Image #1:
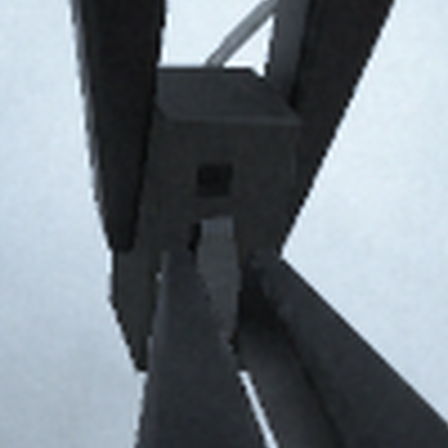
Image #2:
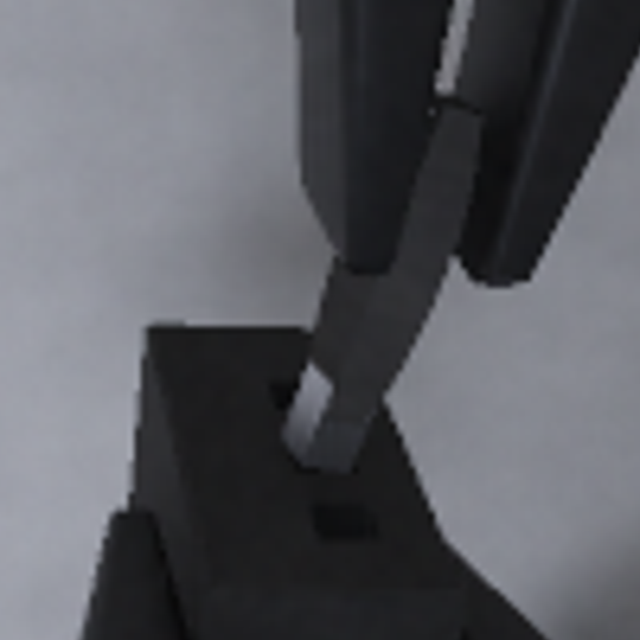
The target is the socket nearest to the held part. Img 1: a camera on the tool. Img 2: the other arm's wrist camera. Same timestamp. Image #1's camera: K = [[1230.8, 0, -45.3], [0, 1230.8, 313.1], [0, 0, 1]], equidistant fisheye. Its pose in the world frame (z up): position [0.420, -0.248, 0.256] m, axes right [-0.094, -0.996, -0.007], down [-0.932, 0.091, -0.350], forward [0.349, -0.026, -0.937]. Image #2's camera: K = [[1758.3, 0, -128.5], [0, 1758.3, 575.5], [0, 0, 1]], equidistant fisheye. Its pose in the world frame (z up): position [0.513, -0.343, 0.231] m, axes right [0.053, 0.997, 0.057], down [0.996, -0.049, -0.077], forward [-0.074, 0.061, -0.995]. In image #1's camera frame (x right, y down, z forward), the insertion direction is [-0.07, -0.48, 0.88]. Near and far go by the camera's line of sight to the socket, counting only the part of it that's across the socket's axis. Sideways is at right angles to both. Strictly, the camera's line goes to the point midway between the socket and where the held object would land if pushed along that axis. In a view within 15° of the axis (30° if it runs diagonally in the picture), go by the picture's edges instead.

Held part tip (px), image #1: (217, 231)
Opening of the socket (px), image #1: (206, 241)
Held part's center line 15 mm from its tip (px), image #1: (218, 281)
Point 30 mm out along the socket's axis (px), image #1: (259, 335)
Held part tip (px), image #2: (314, 455)
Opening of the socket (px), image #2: (320, 454)
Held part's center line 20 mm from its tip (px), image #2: (395, 251)
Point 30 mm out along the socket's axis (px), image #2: (366, 142)
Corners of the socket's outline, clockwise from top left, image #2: (285, 437), (344, 438), (357, 472), (296, 470)
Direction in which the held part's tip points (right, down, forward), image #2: [-0.24, 0.83, 0.51]
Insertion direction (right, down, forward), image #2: [0.00, 0.80, 0.59]
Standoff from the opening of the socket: 1.2 mm
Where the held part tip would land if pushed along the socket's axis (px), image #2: (312, 467)
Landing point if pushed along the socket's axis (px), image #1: (215, 228)
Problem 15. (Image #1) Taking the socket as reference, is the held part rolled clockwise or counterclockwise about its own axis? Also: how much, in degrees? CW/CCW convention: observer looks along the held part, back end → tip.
Unclear from this view: somewhere between 5.0 degrees counterclockwise and 39.0 degrees counterclockwise. I'd look again from closer, or from another side.
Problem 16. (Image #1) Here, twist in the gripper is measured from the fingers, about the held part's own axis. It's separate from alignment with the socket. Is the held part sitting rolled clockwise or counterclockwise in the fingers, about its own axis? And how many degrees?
Can't tell exactly from this view: probably between 4.0 degrees clockwise and 30.0 degrees counterclockwise. I'd look again from closer, or from another side.
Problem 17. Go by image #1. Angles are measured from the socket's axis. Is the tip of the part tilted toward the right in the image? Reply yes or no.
yes
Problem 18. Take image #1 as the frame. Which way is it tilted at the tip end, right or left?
right
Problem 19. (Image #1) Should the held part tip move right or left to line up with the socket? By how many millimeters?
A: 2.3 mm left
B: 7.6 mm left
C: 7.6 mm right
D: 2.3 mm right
A
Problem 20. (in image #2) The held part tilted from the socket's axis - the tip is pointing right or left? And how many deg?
12.0 degrees left
